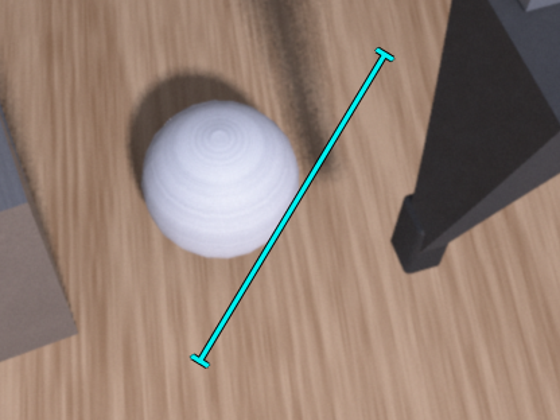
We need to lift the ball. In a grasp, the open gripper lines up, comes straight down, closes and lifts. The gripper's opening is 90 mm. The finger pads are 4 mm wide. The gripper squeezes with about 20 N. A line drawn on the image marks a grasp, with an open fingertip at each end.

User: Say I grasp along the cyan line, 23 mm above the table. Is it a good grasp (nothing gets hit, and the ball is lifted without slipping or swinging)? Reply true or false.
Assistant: false
